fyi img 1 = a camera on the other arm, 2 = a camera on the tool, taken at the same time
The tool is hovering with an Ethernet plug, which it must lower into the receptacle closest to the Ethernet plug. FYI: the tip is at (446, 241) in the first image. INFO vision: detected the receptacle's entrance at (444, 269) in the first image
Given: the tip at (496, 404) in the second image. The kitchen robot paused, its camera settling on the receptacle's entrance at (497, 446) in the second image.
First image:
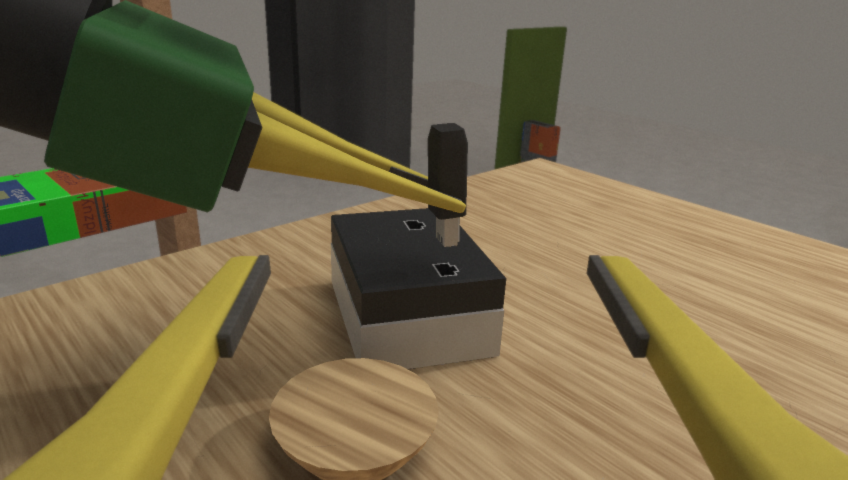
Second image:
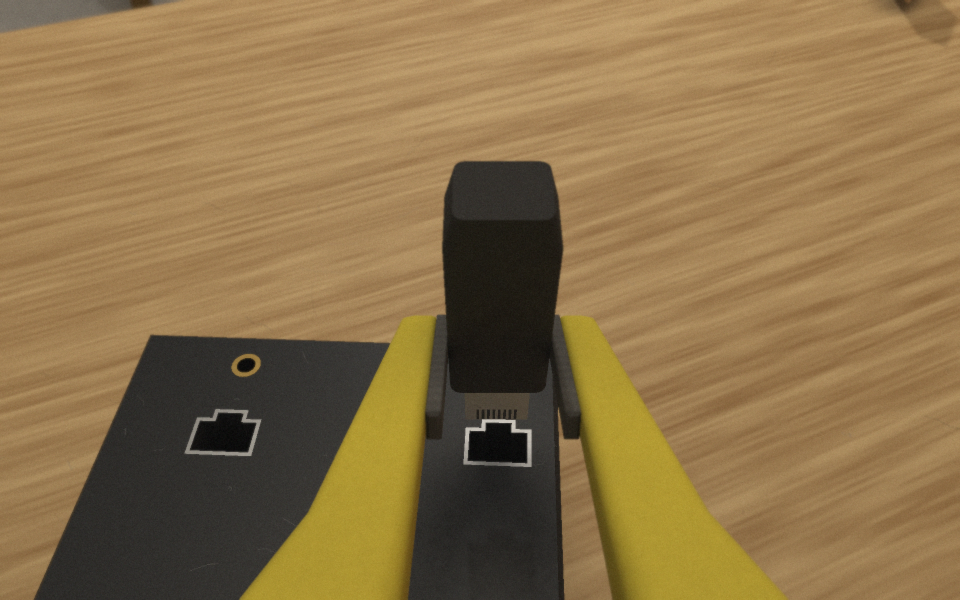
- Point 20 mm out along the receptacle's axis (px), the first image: (446, 231)
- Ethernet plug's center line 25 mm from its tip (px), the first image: (447, 192)
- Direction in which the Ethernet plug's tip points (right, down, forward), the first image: [0.02, 0.90, 0.43]
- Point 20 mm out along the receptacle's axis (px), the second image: (500, 390)
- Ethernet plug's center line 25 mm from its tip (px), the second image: (498, 326)
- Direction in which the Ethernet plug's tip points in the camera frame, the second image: [0.00, 0.63, 0.78]
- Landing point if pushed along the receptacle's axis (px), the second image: (494, 444)
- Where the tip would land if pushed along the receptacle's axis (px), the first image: (445, 269)
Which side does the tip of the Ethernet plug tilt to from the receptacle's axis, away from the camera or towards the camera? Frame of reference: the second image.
Away
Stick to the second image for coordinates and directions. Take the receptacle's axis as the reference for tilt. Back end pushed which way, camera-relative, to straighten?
Away from the camera.
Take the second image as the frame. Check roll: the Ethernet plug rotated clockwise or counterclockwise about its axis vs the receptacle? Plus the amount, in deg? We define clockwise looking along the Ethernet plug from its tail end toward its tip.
2° counterclockwise
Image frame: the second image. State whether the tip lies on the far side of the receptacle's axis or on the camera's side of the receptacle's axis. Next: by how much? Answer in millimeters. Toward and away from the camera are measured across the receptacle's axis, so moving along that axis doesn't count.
0.4 mm to the far side
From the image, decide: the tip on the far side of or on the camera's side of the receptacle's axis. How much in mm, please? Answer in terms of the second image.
0.4 mm to the far side
